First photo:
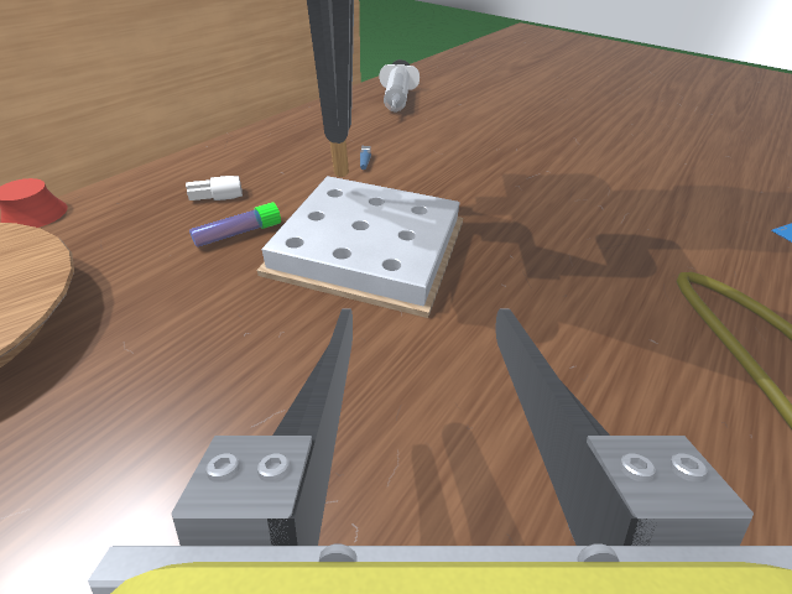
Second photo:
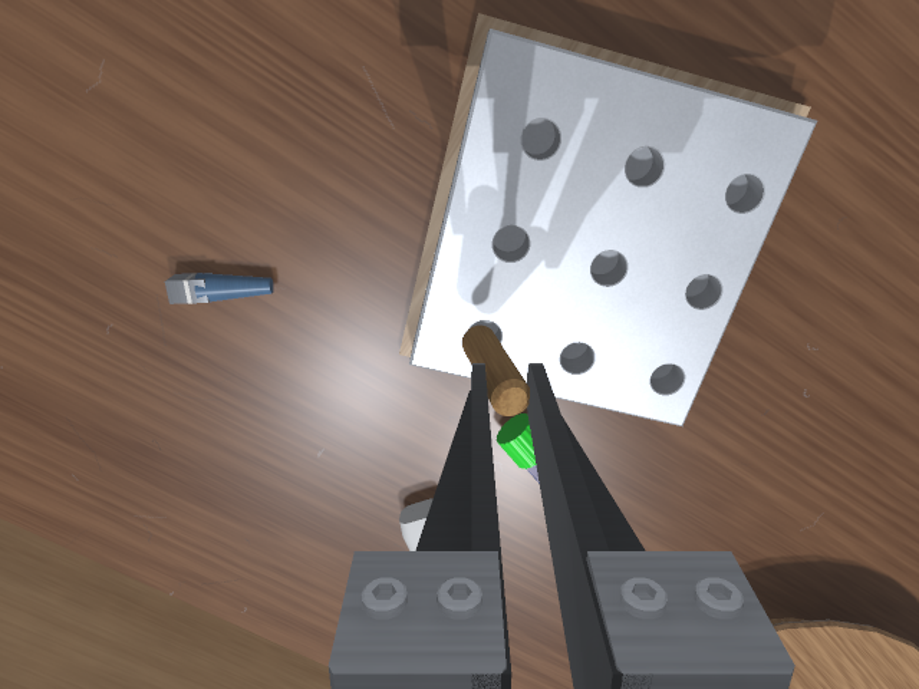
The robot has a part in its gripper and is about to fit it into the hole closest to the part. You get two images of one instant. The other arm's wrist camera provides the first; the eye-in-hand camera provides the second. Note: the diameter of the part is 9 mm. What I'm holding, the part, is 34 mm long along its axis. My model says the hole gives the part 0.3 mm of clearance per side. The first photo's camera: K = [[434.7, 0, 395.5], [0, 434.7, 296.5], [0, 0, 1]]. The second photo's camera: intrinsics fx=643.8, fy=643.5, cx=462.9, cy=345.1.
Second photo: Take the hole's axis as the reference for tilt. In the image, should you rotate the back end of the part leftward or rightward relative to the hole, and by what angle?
Leftward, 11.7°

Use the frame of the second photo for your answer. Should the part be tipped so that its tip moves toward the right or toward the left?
Its tip should move toward the right.

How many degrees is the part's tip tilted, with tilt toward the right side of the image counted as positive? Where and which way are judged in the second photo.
-11.7°

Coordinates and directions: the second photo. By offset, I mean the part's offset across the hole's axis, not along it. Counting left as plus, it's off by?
1.9 mm

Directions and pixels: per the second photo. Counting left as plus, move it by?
-1.9 mm

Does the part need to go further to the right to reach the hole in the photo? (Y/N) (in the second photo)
Y

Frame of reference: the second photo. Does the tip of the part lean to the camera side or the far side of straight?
It leans to the camera side, by 1.7°.

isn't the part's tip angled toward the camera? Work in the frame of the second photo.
yes

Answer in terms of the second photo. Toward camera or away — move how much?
4.4 mm away from the camera.
